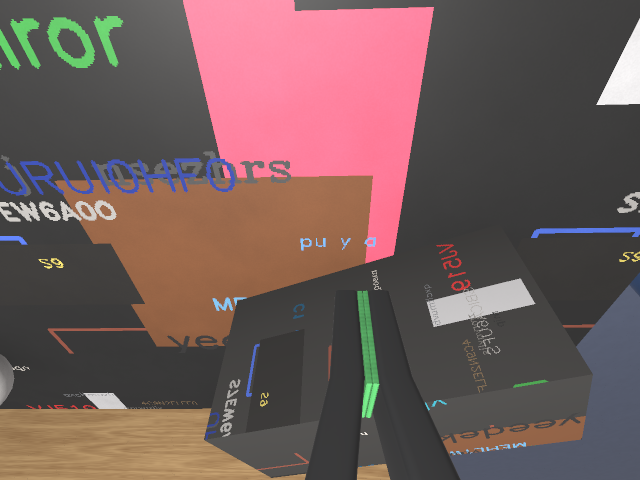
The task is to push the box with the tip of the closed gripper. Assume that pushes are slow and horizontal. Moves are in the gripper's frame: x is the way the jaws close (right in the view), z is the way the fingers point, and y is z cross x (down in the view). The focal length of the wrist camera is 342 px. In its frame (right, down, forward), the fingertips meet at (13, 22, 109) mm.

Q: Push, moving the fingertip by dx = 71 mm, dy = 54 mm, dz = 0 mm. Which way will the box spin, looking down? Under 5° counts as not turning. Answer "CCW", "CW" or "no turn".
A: CW
